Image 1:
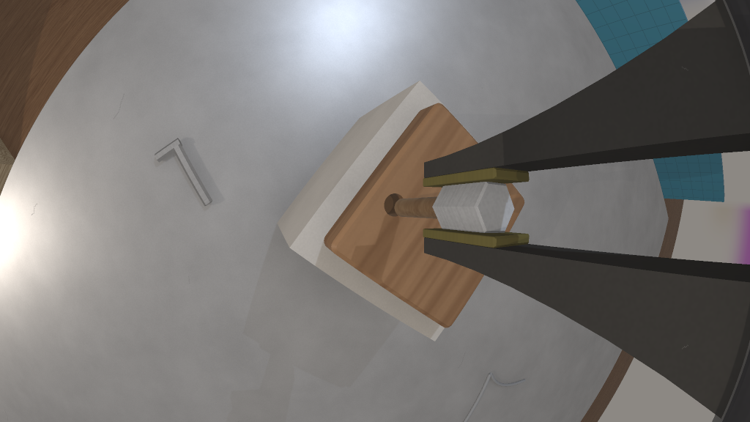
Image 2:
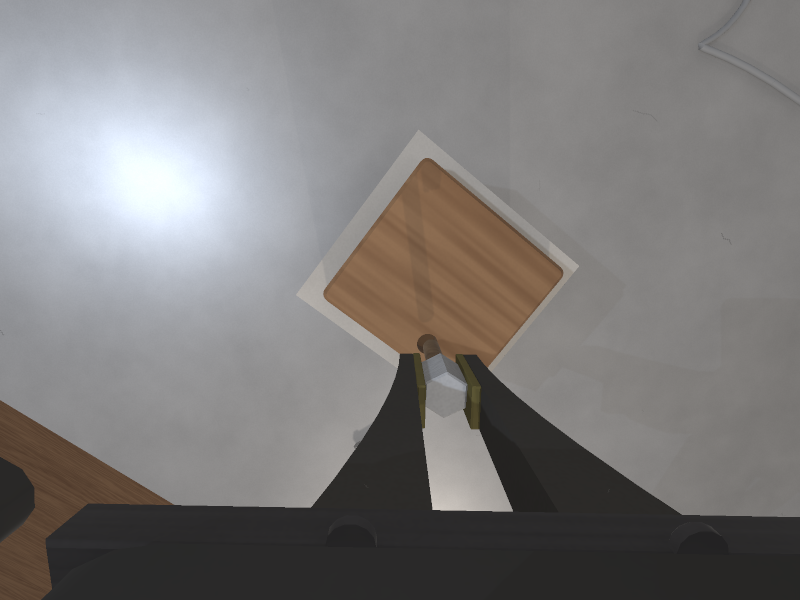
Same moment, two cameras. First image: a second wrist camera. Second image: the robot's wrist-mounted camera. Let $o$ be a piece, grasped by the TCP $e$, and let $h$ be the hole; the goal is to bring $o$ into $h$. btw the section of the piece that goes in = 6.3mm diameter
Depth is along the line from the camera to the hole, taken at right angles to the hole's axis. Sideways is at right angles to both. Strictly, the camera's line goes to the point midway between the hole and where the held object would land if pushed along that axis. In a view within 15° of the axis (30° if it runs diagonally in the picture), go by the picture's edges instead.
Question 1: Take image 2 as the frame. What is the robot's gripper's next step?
Swing the piece's back end 3° to the right and 2° further from the camera, pivoting on its leading end. Then push it straight in.
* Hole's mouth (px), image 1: [394, 205]
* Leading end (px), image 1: [402, 207]
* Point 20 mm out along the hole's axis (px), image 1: [422, 208]
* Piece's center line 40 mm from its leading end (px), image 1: [479, 207]
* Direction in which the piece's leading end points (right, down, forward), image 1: [-0.39, 0.00, 0.92]
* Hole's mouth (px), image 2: [427, 344]
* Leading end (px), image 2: [431, 347]
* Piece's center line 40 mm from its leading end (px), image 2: [443, 387]
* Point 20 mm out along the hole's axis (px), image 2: [435, 360]
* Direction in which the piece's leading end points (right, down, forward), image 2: [0.01, -0.15, 0.99]
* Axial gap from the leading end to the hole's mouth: 5.7 mm
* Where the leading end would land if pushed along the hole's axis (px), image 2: [429, 343]
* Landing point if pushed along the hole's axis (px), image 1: [395, 206]
